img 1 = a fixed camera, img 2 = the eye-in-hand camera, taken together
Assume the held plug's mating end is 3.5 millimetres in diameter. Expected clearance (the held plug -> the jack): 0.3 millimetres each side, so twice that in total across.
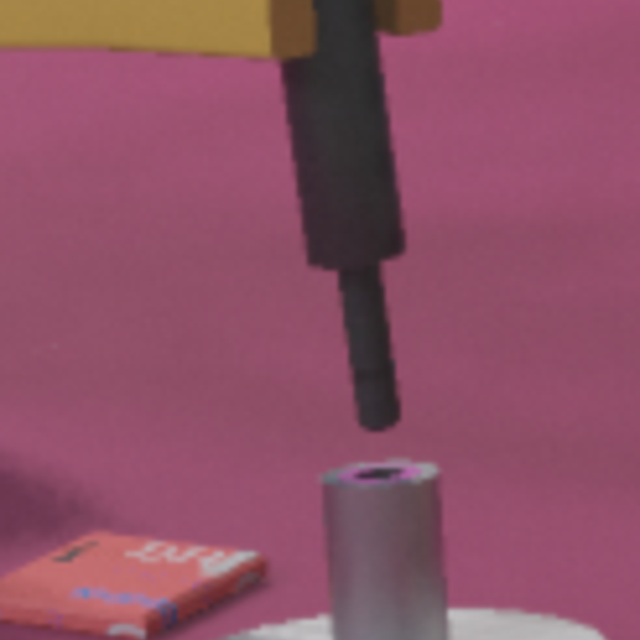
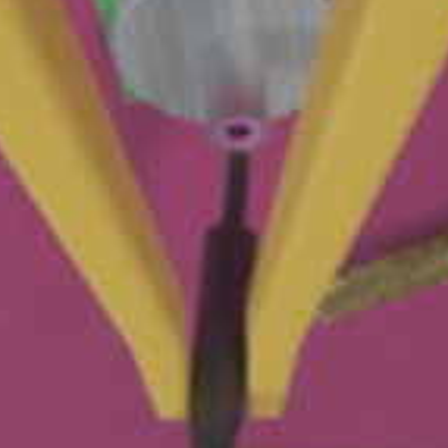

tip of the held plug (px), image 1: (380, 427)
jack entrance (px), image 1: (379, 474)
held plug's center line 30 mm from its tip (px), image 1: (329, 55)
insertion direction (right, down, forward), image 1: [0.09, 0.96, 0.27]
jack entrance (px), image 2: (238, 131)
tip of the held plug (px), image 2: (239, 155)
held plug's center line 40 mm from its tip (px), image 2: (216, 402)
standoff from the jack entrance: 4 mm
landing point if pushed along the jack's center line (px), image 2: (238, 133)
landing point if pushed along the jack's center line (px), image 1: (384, 474)
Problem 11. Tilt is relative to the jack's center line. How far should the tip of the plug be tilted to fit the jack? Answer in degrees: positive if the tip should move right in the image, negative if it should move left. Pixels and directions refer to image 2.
-5°
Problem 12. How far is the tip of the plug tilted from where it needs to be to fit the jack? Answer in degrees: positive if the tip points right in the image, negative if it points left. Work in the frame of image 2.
+5°
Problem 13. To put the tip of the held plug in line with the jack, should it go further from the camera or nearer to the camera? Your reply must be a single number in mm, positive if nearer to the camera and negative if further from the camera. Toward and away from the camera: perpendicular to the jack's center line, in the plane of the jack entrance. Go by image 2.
+1
